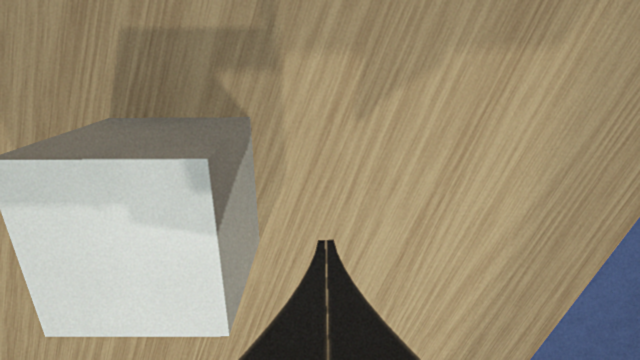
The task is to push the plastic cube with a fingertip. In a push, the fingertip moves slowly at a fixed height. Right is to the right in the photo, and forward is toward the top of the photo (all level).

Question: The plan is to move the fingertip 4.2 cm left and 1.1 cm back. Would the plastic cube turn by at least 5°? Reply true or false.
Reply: true

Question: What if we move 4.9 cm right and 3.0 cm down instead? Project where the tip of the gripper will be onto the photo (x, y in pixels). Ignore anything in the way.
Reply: (462, 203)

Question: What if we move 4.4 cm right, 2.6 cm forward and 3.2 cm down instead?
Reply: (455, 131)

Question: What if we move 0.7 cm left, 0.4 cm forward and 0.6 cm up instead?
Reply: (300, 246)

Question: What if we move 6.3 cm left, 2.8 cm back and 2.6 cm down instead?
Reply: (157, 275)
